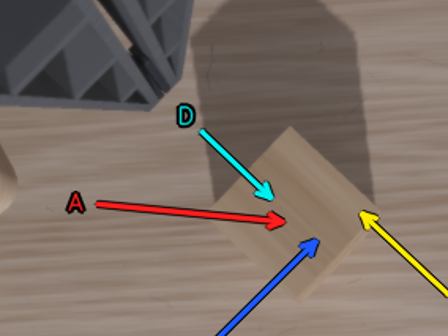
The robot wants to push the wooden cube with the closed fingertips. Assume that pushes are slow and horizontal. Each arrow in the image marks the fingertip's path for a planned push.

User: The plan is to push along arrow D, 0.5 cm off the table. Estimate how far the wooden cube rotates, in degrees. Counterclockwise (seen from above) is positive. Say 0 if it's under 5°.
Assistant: 0
